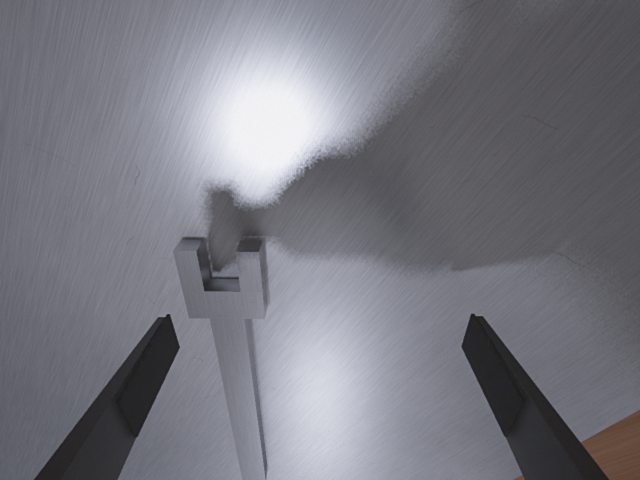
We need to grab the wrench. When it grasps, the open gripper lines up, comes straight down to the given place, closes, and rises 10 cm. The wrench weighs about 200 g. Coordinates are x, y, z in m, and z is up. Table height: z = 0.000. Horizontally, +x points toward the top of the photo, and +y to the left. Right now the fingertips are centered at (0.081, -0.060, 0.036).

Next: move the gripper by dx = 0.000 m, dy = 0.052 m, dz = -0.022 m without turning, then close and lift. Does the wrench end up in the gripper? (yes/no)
no

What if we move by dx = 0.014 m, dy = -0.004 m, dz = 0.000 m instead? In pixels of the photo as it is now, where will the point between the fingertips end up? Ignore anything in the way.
(333, 296)
